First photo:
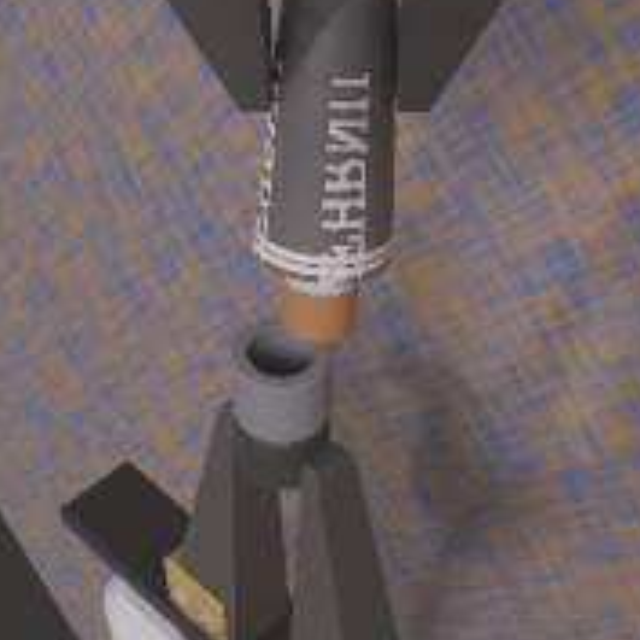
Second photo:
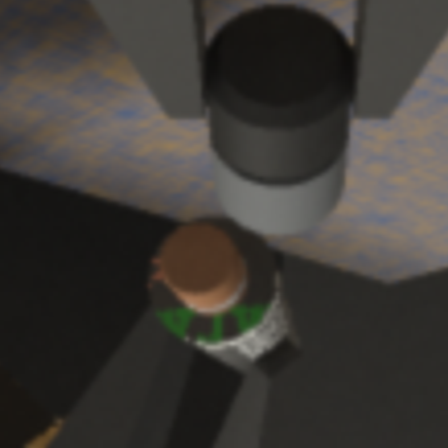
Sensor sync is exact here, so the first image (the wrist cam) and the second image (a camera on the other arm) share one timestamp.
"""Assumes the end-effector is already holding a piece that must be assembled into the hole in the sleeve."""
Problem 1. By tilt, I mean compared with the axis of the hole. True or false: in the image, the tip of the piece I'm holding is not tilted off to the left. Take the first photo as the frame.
False

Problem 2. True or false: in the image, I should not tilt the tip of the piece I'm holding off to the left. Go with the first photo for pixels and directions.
True

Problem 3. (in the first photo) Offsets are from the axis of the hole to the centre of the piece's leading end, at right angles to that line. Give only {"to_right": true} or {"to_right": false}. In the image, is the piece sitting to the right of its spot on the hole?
{"to_right": true}

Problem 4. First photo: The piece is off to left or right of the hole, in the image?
Right

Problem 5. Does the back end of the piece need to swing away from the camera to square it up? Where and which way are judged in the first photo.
No

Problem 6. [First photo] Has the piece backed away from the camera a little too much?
No

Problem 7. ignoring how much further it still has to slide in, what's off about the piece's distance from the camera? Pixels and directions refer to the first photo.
it's too close
